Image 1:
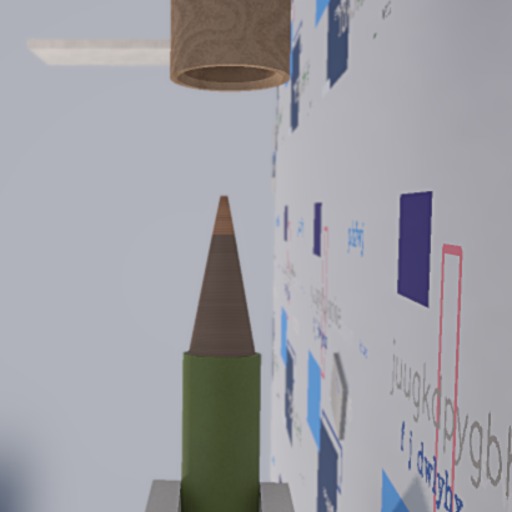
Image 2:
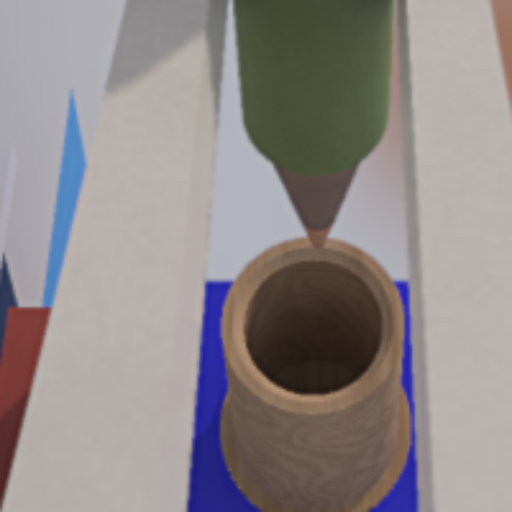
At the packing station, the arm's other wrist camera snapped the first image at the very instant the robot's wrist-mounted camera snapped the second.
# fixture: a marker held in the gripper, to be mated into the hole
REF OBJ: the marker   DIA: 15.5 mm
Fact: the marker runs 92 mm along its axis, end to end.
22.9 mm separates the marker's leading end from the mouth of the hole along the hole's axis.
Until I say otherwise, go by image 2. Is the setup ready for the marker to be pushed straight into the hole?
Yes. It's lined up and straight, so slide it straight in.
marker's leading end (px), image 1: (224, 195)
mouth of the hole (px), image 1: (229, 78)
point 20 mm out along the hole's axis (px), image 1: (228, 180)
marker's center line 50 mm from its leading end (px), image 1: (220, 449)
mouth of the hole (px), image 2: (313, 322)
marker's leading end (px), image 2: (318, 242)
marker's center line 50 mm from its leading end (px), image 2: (313, 7)
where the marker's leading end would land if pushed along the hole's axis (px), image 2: (319, 323)
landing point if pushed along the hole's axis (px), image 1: (225, 78)
